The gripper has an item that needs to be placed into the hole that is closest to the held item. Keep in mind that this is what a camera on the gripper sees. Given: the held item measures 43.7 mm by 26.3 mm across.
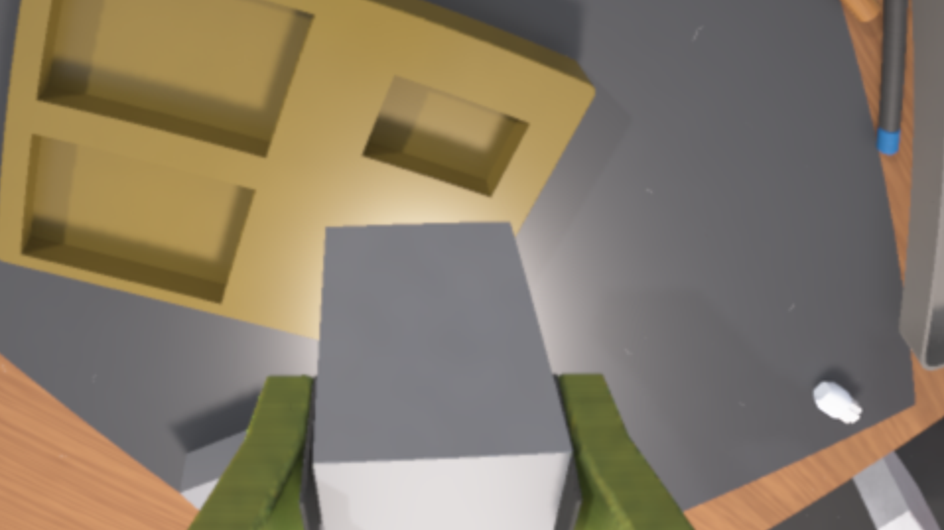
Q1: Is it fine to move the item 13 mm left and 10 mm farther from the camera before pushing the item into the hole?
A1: Not yet. That move goes the wrong way. Turn the item 22 degrees clockwise, as seen from its rear end. Move the item 13 mm right and 10 mm farther from the camera. Then push it straight in.
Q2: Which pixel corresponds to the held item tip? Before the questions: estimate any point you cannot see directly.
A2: (418, 267)
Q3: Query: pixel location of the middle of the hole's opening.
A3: (445, 138)
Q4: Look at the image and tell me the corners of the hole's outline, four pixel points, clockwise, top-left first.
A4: (394, 74), (530, 123), (491, 198), (360, 156)
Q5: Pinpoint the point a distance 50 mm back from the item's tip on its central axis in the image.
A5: (433, 416)
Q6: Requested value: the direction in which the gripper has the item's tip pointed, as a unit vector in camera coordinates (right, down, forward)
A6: [-0.05, -0.70, 0.71]
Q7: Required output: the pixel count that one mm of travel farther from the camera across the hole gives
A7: 2.6
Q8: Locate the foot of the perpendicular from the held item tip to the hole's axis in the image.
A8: (476, 291)
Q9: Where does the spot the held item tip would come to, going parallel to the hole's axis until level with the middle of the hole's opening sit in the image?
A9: (402, 119)
